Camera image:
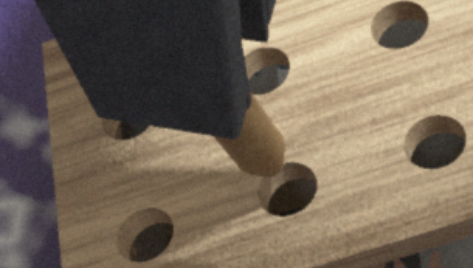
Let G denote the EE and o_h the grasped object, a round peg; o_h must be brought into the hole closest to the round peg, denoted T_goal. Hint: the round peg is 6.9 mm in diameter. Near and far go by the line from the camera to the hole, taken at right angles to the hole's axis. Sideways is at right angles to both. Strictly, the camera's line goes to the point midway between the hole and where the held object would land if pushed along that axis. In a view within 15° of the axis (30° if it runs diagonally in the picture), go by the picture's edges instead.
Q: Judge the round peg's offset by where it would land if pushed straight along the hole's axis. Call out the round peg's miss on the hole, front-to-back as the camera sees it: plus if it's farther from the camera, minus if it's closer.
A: +2 mm

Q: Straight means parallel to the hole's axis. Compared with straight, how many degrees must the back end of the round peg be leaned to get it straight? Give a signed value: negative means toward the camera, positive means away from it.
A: +4°

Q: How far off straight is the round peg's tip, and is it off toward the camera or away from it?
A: 4°, away from the camera

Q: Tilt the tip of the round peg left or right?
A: Left
